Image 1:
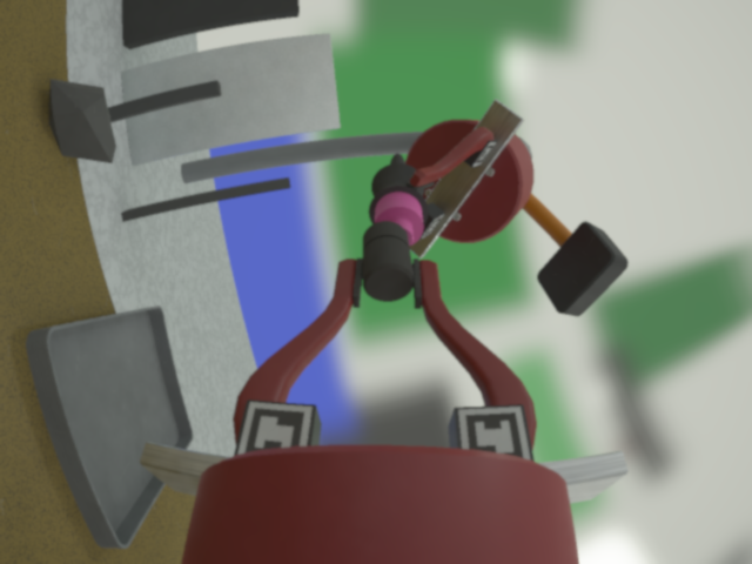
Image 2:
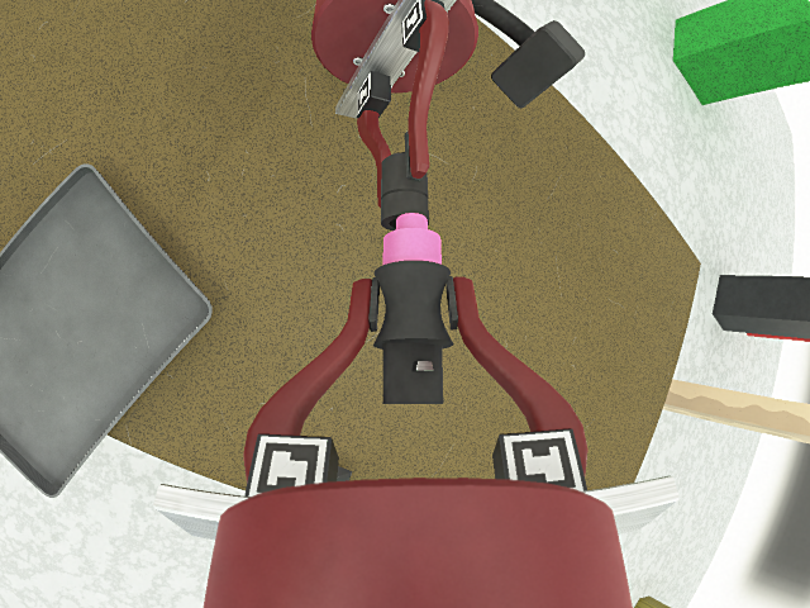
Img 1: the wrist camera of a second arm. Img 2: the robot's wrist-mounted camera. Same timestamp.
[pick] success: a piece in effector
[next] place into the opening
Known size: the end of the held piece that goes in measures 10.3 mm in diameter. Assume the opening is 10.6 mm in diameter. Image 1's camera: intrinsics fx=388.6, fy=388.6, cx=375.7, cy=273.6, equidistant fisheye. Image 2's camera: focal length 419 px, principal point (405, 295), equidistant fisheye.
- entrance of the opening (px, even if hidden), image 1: (385, 239)
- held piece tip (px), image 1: (399, 239)
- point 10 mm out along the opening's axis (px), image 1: (384, 224)
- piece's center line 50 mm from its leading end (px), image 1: (397, 179)
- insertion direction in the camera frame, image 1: [0.03, 0.66, -0.75]
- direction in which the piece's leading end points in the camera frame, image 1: [-0.04, 0.63, -0.77]
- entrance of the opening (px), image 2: (405, 223)
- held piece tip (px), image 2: (411, 219)
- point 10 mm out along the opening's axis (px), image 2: (405, 251)
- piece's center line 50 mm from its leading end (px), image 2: (413, 374)
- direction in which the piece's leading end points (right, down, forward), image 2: [-0.01, -0.96, 0.28]
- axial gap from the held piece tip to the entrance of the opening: 1 mm
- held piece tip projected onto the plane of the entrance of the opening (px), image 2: (411, 218)
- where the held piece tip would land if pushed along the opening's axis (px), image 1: (399, 239)

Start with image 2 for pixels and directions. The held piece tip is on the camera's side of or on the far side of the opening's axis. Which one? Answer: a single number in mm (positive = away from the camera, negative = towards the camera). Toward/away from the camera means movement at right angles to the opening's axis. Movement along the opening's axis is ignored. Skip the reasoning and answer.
-4

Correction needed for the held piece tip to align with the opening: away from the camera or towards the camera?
away

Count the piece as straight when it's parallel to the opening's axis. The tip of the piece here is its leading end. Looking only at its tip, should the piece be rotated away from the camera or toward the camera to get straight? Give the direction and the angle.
Toward the camera, 4°

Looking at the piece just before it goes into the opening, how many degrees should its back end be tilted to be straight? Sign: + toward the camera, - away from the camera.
-4°

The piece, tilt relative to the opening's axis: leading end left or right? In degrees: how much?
0°

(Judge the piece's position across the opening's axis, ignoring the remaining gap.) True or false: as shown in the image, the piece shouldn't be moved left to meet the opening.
False

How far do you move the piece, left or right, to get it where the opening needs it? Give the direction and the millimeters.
2 mm left
